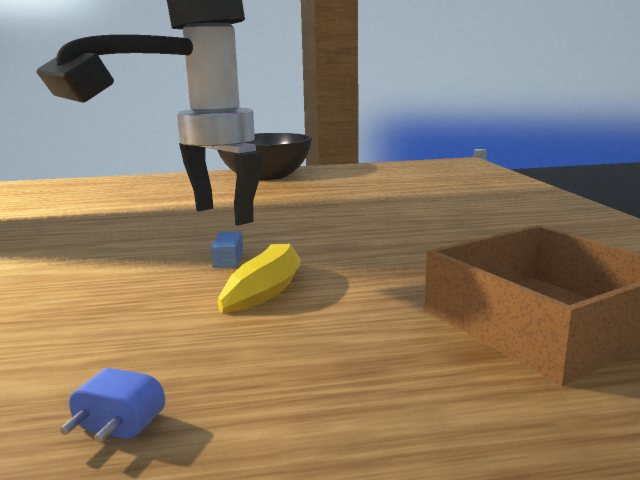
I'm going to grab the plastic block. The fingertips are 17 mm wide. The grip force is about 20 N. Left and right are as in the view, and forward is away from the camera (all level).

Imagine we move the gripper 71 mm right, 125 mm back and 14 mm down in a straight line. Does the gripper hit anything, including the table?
Yes
